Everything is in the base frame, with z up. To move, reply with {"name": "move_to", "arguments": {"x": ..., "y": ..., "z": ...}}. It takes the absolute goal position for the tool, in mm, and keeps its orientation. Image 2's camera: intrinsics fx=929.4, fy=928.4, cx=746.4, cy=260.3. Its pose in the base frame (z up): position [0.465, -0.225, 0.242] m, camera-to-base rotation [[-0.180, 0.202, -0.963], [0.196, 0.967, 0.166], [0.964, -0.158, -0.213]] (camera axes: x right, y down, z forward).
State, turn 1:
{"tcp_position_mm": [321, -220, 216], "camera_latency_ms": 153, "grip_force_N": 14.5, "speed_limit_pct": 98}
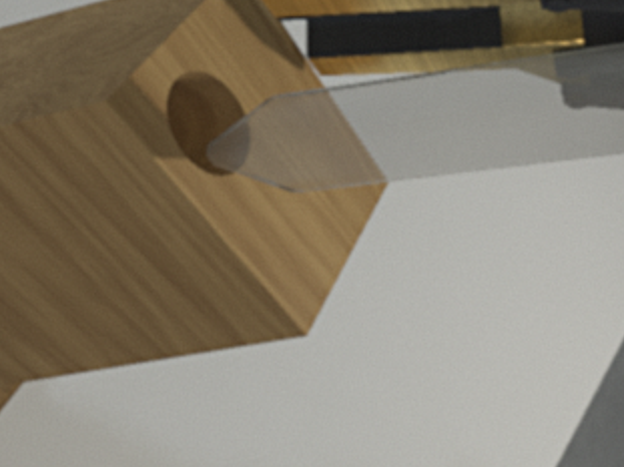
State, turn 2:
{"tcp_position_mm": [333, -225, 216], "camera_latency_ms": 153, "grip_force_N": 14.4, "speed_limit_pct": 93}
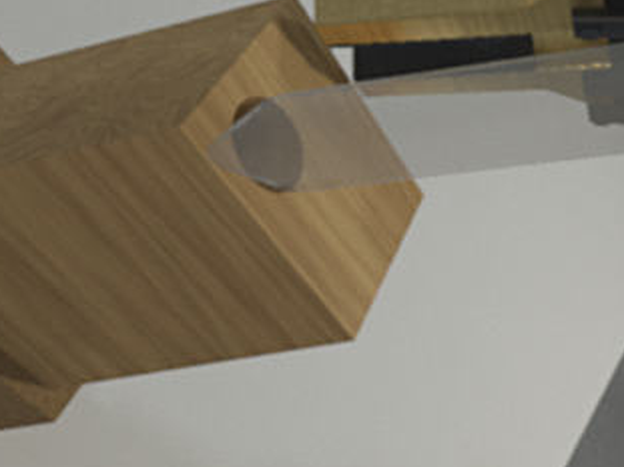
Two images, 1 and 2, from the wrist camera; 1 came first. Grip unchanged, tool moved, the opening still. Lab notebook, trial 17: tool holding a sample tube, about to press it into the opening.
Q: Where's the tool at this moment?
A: [333, -225, 216]
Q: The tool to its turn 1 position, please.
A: {"name": "move_to", "arguments": {"x": 321, "y": -220, "z": 216}}
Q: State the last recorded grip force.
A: 14.4 N
